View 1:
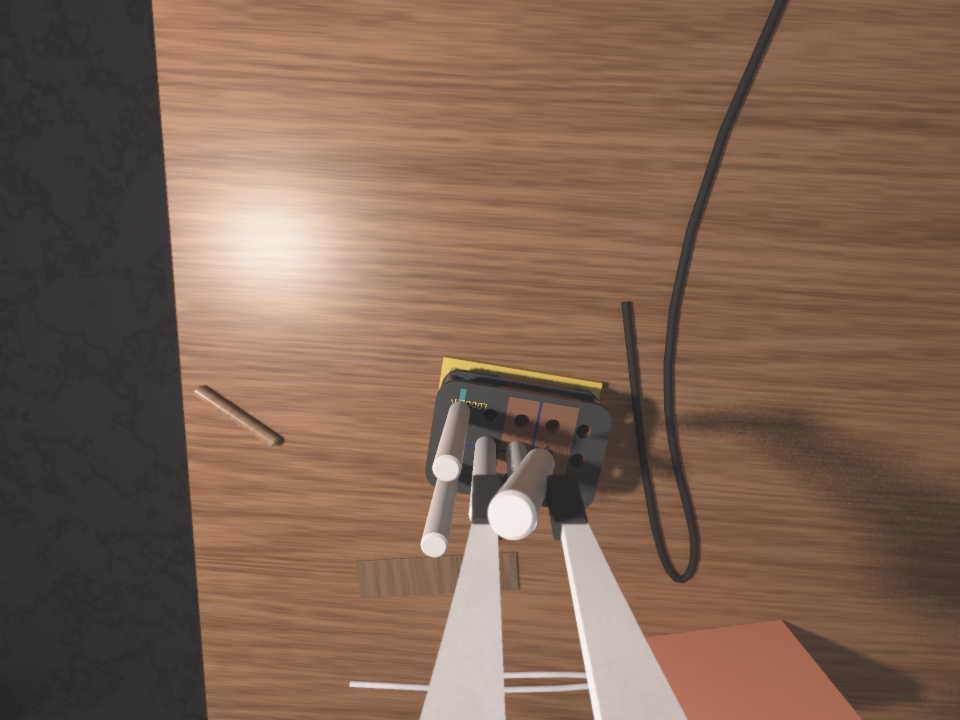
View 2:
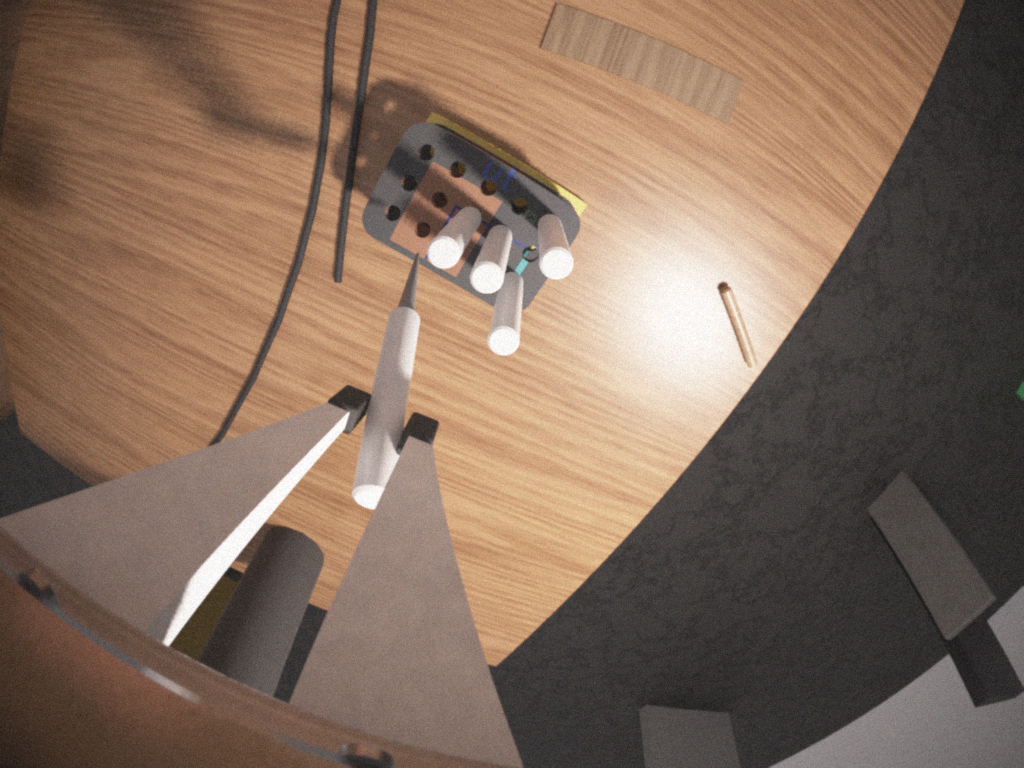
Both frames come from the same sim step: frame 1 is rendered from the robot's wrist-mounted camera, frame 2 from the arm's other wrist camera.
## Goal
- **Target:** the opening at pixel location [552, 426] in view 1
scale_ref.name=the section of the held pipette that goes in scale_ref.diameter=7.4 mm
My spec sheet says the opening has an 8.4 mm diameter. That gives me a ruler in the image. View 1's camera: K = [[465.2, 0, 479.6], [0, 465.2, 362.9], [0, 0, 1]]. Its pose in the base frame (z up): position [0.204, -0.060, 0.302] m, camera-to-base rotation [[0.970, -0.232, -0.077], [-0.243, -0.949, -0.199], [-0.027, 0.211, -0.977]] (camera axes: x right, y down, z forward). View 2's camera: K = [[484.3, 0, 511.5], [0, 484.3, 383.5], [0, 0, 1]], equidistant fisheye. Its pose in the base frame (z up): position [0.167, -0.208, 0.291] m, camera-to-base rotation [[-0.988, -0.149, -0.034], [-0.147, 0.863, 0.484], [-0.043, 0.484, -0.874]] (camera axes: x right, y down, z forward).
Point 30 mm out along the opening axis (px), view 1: [560, 447]
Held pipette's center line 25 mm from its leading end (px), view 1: [544, 455]
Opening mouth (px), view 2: [422, 229]
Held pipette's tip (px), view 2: [417, 253]
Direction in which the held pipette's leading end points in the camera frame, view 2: [-0.04, -0.72, 0.69]
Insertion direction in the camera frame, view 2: [0.04, -0.48, 0.87]
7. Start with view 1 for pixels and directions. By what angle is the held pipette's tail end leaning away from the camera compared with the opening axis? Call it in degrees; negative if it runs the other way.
-17
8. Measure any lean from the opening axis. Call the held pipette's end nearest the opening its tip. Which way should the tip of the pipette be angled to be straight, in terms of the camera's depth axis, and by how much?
Toward the camera, 17°
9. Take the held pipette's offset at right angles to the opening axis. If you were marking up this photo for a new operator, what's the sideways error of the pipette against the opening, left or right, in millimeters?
Left, 6 mm
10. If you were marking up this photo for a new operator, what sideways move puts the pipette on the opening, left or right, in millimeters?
Right, 6 mm
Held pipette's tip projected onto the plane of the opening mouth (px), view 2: [433, 237]
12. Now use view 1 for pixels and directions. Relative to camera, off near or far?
Near
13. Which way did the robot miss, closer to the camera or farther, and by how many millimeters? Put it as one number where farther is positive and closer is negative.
-4 mm
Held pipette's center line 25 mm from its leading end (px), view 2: [410, 286]
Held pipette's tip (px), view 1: [548, 447]
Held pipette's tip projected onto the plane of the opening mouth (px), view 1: [540, 423]
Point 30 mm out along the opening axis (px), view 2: [407, 242]
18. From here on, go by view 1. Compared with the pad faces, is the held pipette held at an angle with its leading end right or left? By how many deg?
12 deg right
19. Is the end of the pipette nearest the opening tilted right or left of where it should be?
right
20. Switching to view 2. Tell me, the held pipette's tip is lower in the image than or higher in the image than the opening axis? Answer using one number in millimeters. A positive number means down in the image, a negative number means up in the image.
4
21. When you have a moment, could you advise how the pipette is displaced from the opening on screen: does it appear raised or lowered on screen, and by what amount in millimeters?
Lowered, 4 mm
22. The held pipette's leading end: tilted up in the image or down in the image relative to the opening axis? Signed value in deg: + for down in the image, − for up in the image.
-17
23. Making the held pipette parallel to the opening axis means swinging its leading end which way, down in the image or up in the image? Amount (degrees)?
17 deg down
